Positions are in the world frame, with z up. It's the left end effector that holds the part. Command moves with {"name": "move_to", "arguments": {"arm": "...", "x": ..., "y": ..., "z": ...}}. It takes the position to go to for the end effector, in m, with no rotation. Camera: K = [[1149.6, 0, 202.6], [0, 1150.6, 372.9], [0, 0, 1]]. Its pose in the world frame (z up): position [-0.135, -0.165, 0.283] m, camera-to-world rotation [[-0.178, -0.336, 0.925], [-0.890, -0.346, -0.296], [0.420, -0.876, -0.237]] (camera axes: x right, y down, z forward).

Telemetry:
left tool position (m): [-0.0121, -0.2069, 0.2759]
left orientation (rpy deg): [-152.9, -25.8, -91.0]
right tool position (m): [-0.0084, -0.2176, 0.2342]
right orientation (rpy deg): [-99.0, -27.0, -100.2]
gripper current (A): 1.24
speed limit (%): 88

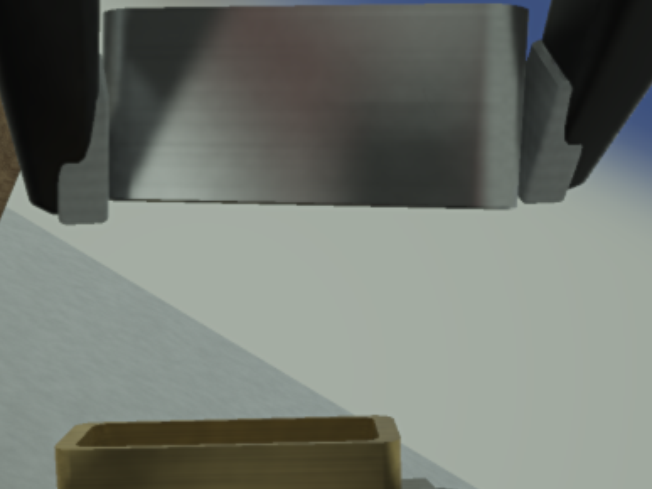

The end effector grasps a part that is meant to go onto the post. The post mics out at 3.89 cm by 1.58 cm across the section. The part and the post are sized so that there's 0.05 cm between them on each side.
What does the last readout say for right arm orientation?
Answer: [-99.0, -27.0, -100.2]

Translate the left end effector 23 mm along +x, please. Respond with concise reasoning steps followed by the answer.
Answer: Now at [-0.0121, -0.2069, 0.2759]
Move by [0.0230, 0.0000, 0.0000]
x: -0.0121 + 0.0230 = 0.0109
y: -0.2069 + 0.0000 = -0.2069
z: 0.2759 + 0.0000 = 0.2759
Answer: {"name": "move_to", "arguments": {"arm": "left", "x": 0.0109, "y": -0.2069, "z": 0.2759}}
